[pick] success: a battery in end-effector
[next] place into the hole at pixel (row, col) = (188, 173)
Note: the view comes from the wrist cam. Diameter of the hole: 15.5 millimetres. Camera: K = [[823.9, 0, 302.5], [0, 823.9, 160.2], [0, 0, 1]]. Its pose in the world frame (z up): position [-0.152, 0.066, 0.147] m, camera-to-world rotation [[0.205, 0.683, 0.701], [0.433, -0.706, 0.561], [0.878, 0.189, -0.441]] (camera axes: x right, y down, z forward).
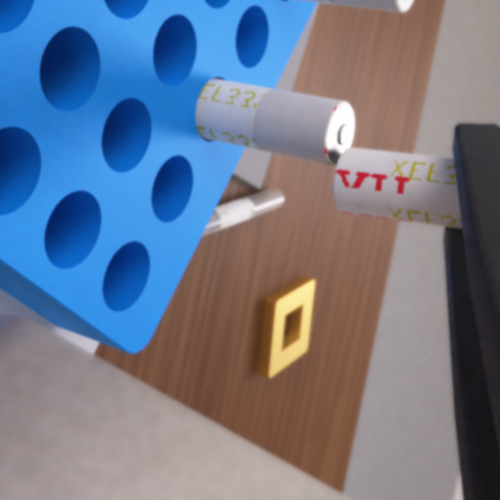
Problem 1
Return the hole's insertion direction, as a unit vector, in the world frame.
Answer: [0.00, 0.00, -1.00]
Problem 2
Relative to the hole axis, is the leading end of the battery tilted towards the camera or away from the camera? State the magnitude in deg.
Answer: Towards, 3.3°
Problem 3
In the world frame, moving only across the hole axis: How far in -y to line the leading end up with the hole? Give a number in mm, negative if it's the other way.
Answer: 16
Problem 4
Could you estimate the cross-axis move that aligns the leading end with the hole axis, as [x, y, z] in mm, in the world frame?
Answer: [-3.3, -15.6, 0.0]
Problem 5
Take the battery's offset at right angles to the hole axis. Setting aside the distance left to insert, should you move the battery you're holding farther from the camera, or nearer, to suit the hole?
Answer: Nearer
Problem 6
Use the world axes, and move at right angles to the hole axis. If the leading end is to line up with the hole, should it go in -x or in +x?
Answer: -x
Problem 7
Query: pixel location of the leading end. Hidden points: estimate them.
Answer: x=344, y=179
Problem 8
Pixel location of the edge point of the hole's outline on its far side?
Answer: x=191, y=192
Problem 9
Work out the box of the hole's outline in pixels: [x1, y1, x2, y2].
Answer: [151, 155, 193, 222]
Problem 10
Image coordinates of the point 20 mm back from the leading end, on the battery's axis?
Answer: x=433, y=190
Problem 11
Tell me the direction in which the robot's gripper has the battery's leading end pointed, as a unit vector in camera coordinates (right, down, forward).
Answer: [-0.92, -0.10, 0.38]
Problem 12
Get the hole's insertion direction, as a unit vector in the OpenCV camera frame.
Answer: [-0.88, -0.19, 0.44]
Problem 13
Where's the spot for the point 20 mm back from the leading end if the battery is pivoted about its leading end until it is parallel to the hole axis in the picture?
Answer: x=430, y=198
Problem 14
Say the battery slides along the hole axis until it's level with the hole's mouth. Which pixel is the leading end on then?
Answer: x=211, y=150
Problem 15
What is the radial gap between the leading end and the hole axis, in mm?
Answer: 16 mm
